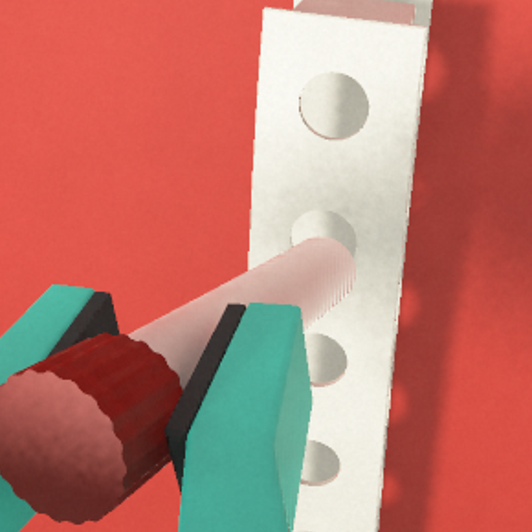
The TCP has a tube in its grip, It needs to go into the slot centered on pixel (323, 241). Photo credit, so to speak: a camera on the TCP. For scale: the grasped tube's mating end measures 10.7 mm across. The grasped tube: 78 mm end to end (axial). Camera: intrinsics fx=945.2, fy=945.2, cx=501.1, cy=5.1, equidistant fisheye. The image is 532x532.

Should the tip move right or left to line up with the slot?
left
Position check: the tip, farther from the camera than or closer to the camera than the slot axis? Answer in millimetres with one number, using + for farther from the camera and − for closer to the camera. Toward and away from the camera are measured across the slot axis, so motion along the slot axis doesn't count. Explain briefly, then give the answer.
Tip at [324, 269], slot at [323, 241]
Gap along the axis ≈ 38.9 mm
Pushed straight in, it lands at [351, 181]
Its miss has a component of 65.8 px closer to the camera
Scale that way ≈ 4.66 px/mm
Offset = 65.8 / 4.66 = 14.1 mm
So: -14.1
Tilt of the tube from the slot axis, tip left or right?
right
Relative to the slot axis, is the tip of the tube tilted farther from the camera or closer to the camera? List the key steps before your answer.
Tip at [324, 269]
50 mm back along its center line: [191, 359]
If it were straight, that would be at [264, 465]
The difference has a component of 66.1 px closer to the camera
At about 7.27 px/mm, that's 66.1 / 7.27 = 9.1 mm
Its back end leans asin(9.1 / 50) = 10° that way, so its tip points farther from the camera
So: farther
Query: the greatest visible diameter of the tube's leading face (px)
62
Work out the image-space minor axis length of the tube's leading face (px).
57
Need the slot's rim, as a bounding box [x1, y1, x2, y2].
[289, 209, 356, 271]
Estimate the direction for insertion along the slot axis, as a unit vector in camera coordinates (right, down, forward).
[-0.04, -0.17, 0.98]
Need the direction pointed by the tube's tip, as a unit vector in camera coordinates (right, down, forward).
[0.10, 0.07, 0.99]
